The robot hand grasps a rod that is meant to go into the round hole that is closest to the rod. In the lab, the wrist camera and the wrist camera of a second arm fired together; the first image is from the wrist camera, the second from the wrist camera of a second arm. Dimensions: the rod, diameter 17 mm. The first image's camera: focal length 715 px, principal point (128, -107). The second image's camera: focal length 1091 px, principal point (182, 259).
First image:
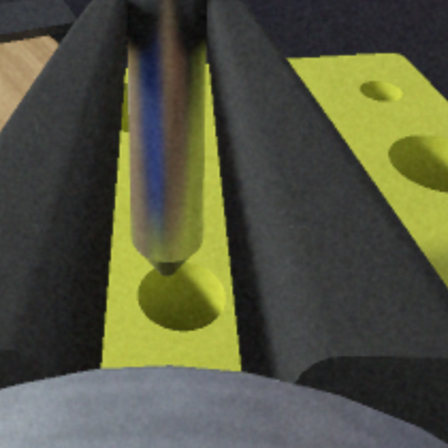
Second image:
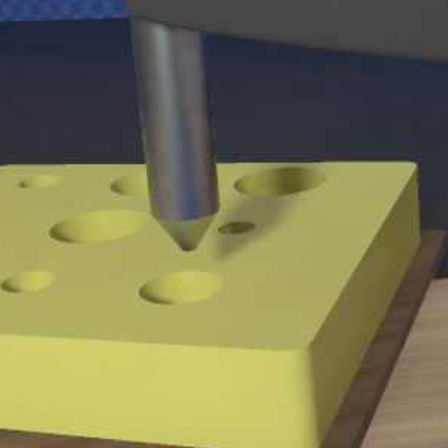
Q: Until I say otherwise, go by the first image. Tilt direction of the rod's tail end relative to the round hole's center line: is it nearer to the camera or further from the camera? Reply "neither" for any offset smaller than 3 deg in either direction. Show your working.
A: Tip at (166, 270)
50 mm back along its center line: (166, 82)
If it were straight, that would be at (164, 79)
The difference has a component of 2.6 px nearer to the camera
At about 2.26 px/mm, that's 2.6 / 2.26 = 1.2 mm
Its tail end leans asin(1.2 / 50) = 1° that way, so its tip points further from the camera
Answer: neither
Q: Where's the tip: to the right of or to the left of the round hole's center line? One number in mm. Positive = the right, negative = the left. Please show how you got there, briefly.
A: Tip at (166, 270), round hole at (181, 294)
Gap along the axis ≈ 12.2 mm
Pushed straight in, it lands at (167, 313)
Its miss has a component of 14.2 px to the left
Scale that way ≈ 4.09 px/mm
Offset = 14.2 / 4.09 = 3.5 mm
Answer: -3.5
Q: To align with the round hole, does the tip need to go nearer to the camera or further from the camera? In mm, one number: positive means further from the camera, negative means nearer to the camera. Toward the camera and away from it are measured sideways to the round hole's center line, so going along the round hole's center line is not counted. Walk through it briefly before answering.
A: The first image: tip at (166, 270), round hole at (181, 294)
The second image: tip at (189, 248), round hole at (181, 287)
Let g be the gap along the axis, d the offset away from the first image's camera, and s the offset to the right in the first image
s ≈ -3.5 mm
In the first image it looks 4.9 mm out along the axis: 0.73 g + 0.69 d + 0.01 s = 4.9
In the second image it looks 3.1 mm across the axis (right is positive): -0.85 d + 0.52 s = 3.1
Solving: g = 12.2 mm, d = -5.8 mm
Answer: 5.8
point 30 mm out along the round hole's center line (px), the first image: (180, 189)
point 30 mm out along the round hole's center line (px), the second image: (166, 174)
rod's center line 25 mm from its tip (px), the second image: (179, 150)
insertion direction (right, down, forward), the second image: [0.12, 0.93, 0.35]
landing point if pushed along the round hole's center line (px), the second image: (194, 294)
